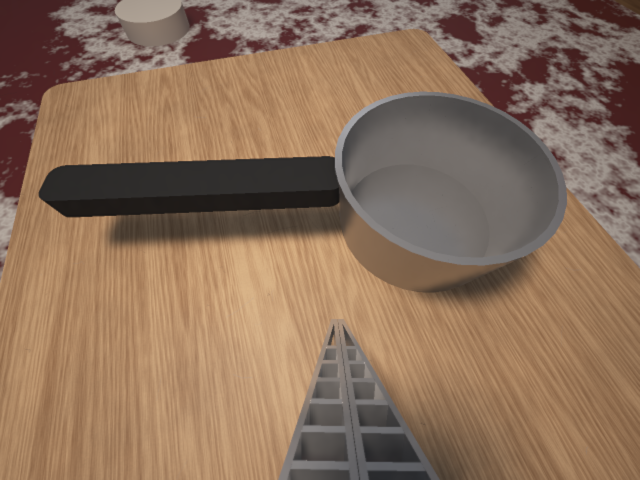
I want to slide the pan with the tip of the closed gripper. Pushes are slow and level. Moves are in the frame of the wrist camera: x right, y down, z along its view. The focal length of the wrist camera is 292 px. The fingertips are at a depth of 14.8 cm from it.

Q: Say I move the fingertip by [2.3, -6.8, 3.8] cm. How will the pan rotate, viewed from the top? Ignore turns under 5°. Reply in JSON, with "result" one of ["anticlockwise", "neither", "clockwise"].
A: {"result": "clockwise"}
